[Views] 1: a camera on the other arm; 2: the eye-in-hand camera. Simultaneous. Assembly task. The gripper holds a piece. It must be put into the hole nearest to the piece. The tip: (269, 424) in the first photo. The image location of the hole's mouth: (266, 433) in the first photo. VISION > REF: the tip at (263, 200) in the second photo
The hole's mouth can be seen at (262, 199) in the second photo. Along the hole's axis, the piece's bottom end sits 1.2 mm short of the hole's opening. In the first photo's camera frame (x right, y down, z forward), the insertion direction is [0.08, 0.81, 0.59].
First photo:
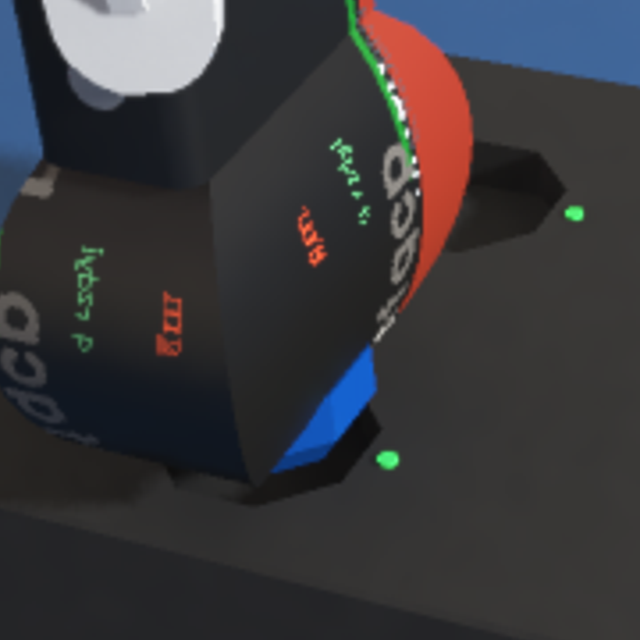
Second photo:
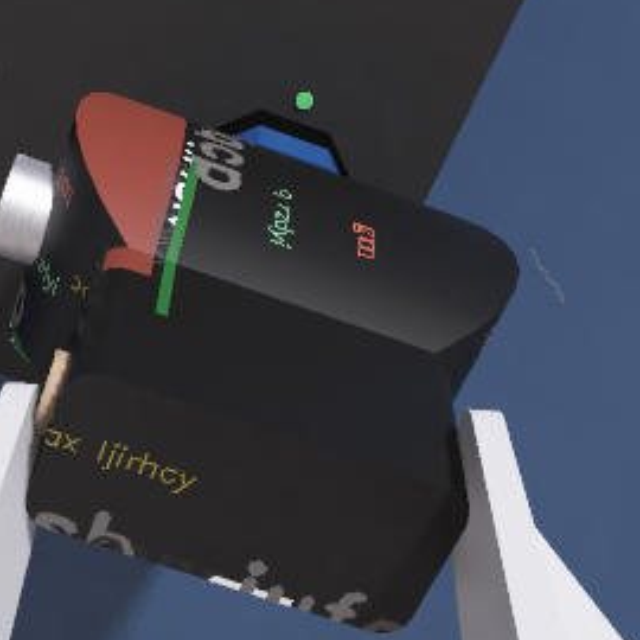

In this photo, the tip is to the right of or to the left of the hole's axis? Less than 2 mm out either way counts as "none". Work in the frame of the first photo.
none
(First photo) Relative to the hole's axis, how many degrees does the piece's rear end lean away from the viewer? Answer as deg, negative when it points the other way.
0
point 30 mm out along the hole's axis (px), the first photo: (227, 181)
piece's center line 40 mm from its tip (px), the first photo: (215, 79)
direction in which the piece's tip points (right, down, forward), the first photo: [0.08, 0.81, 0.59]
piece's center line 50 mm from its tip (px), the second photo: (249, 424)
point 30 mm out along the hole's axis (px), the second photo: (255, 317)
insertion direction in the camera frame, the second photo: [0.08, -0.56, 0.82]
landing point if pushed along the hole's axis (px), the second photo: (263, 196)
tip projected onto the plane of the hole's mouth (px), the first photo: (270, 434)
